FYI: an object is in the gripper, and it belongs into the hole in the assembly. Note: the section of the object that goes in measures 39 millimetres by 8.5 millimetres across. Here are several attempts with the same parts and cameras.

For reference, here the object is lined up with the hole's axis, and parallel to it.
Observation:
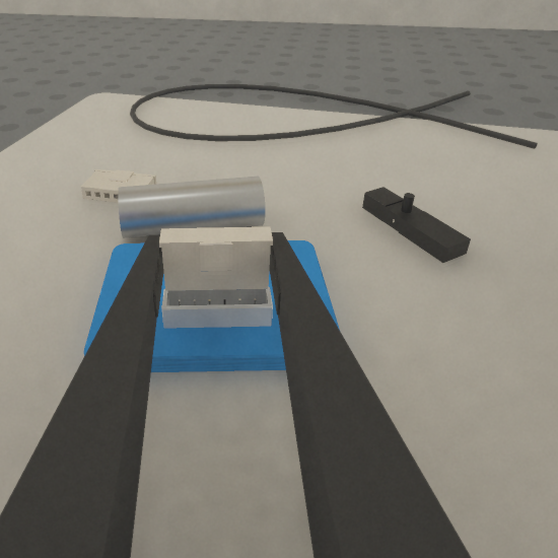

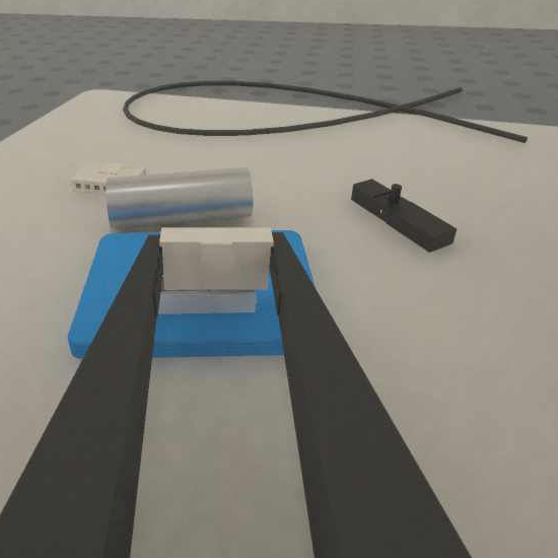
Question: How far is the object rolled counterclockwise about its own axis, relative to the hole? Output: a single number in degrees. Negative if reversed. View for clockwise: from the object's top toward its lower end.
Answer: 0

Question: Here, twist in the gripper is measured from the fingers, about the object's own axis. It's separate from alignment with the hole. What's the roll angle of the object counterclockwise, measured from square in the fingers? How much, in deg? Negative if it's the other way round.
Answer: 0

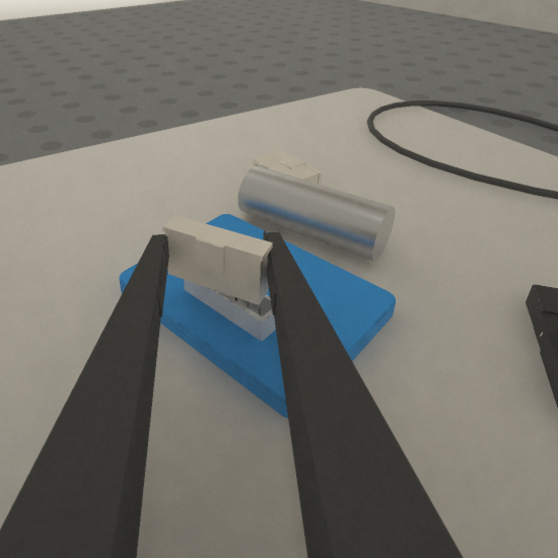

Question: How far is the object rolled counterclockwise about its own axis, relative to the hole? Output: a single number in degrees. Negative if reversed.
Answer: 16

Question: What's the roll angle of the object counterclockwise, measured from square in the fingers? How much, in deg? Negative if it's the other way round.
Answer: -29

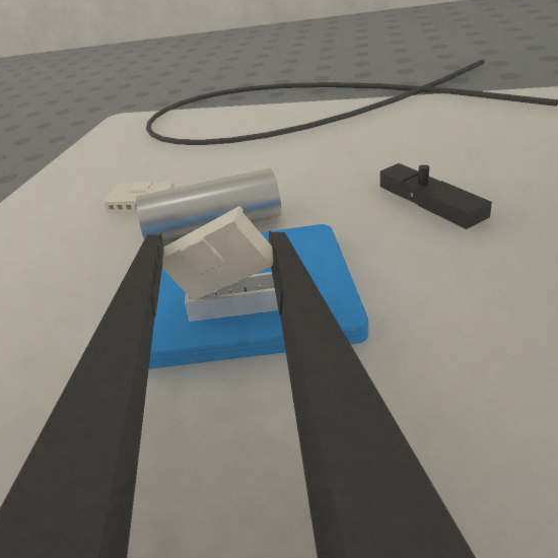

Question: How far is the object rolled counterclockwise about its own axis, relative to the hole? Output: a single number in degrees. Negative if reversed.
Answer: -17

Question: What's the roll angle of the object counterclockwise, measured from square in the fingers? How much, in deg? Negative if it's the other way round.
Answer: -20

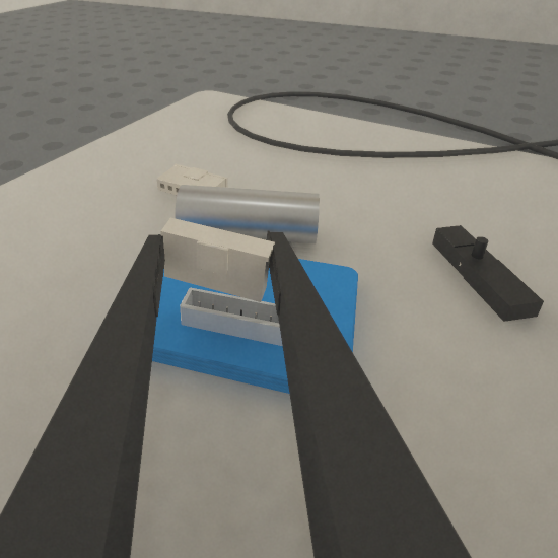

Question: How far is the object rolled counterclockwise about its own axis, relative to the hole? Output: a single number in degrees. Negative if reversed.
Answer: -2

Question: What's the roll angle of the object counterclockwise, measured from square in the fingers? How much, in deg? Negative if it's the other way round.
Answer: -19

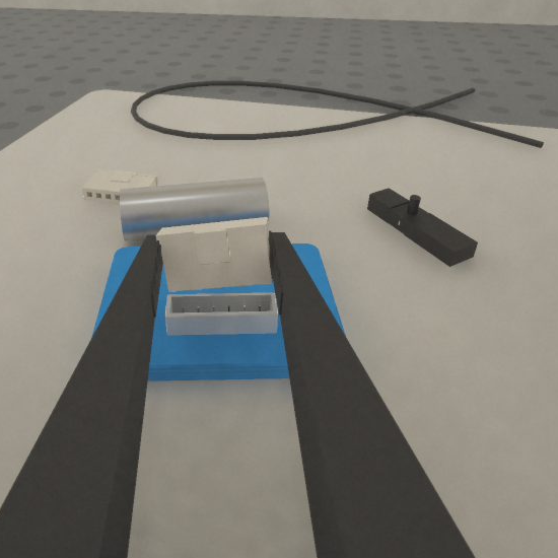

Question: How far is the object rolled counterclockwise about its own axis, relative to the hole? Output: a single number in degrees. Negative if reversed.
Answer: -8

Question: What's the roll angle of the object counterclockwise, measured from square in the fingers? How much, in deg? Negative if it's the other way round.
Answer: -9

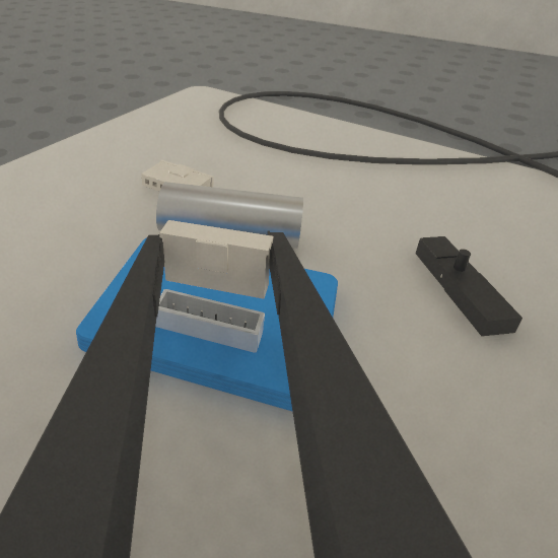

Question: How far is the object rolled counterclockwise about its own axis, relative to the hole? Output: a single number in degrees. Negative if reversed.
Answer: 1

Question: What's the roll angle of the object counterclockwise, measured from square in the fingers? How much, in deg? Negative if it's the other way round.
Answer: -17

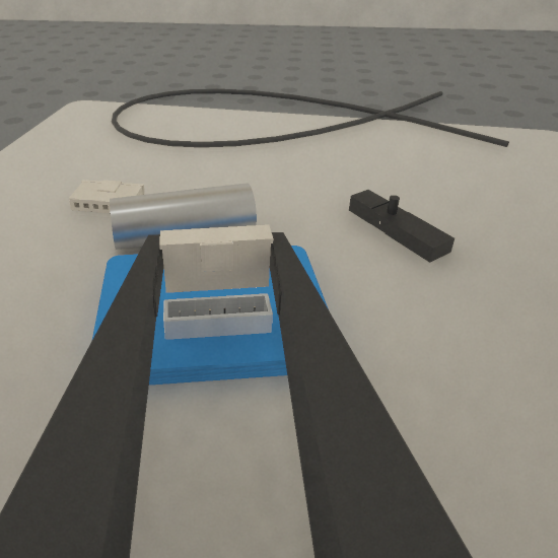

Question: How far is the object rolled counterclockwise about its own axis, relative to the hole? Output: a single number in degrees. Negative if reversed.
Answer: 0

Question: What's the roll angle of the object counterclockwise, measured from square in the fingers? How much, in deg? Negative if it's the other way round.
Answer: 4
